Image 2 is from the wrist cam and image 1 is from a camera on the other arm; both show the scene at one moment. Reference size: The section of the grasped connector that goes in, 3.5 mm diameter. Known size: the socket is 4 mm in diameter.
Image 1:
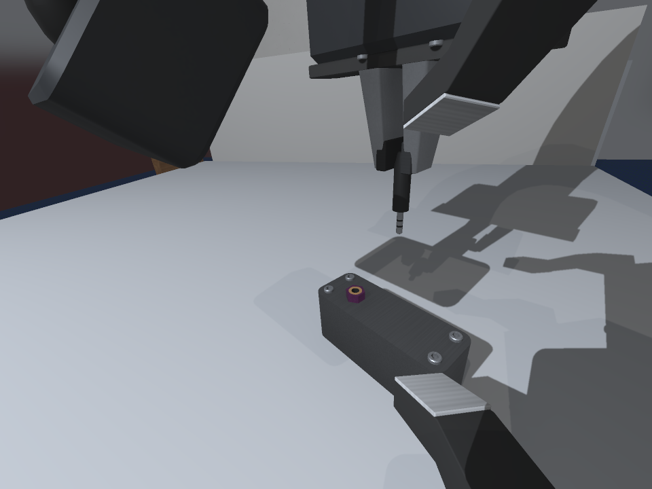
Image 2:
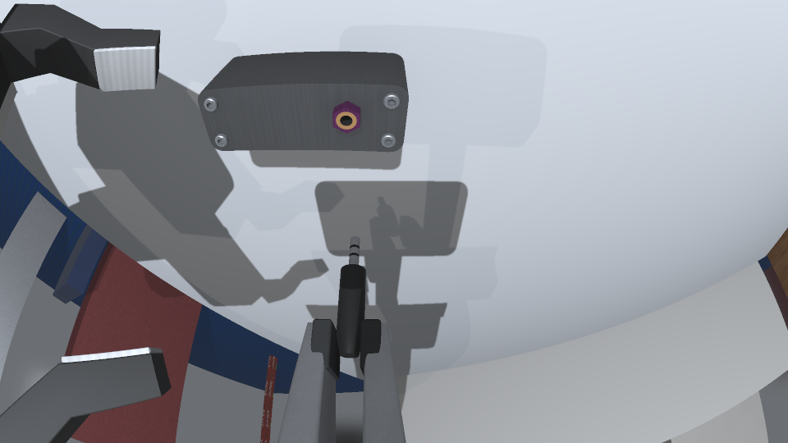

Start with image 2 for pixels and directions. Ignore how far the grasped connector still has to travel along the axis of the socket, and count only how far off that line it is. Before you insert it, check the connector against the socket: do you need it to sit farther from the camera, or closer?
Closer
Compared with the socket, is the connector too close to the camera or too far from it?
Too far
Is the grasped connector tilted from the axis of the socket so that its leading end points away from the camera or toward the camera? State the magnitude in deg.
0.0°
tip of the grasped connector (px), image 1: [399, 233]
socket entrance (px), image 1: [355, 290]
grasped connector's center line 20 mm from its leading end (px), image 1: [401, 198]
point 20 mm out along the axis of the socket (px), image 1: [354, 255]
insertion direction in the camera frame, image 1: [0.06, 0.89, 0.45]
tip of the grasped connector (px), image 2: [355, 238]
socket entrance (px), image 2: [346, 120]
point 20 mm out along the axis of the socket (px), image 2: [339, 159]
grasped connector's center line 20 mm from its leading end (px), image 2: [352, 286]
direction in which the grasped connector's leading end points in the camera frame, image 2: [-0.02, -0.77, 0.64]
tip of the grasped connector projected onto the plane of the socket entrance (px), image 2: [357, 203]
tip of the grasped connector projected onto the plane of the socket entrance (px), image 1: [397, 259]
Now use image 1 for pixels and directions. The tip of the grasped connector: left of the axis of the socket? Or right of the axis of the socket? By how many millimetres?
22.1 mm right
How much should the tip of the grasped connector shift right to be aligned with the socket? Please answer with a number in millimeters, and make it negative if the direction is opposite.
-22.1
